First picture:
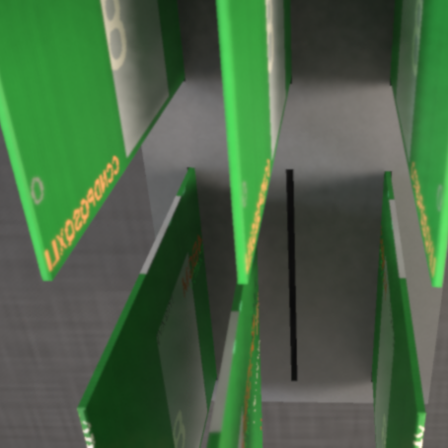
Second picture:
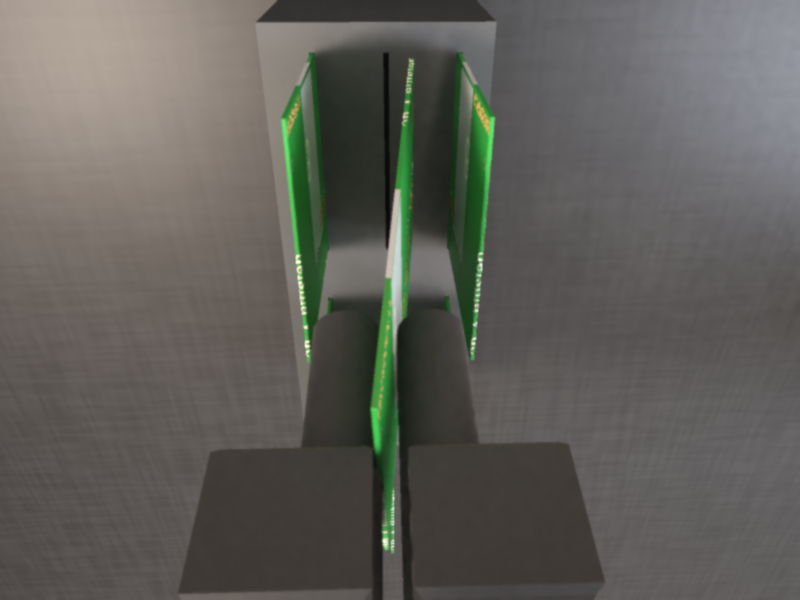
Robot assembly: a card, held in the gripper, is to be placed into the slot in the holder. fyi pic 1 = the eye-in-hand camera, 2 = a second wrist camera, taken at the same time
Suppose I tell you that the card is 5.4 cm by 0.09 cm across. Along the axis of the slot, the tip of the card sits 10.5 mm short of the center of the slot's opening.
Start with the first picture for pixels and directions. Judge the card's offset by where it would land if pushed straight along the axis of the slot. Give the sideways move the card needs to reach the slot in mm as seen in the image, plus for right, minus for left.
+5.4 mm

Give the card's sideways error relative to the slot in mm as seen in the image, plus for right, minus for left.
-5.4 mm

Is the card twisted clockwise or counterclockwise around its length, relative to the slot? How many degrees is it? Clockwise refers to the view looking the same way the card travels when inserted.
Counterclockwise, 0.3°

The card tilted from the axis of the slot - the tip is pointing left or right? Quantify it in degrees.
Left, 3.1°

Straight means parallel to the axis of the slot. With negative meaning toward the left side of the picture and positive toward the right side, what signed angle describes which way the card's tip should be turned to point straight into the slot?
+3.1°

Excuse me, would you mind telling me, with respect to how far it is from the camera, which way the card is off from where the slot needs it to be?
Too far from the camera

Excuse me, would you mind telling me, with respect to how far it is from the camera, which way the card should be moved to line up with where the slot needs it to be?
Nearer the camera

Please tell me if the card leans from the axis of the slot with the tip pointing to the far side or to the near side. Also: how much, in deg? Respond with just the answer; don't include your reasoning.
Far side, 17.0°
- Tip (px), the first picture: (257, 338)
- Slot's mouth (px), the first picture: (292, 286)
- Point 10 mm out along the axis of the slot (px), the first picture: (288, 321)
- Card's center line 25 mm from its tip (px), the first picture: (250, 421)
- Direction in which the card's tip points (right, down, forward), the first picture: [-0.10, -0.19, 0.98]
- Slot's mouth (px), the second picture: (387, 160)
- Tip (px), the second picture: (411, 160)
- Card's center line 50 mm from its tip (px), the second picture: (397, 317)
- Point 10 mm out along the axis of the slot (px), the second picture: (387, 174)
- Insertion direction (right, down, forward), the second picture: [-0.03, -0.56, 0.83]
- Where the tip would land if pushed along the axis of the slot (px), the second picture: (409, 146)
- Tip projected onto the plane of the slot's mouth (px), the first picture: (263, 300)

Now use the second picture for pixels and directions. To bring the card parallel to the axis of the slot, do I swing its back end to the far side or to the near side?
Near side

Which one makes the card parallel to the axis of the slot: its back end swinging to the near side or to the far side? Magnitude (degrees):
Near side, 16.0°
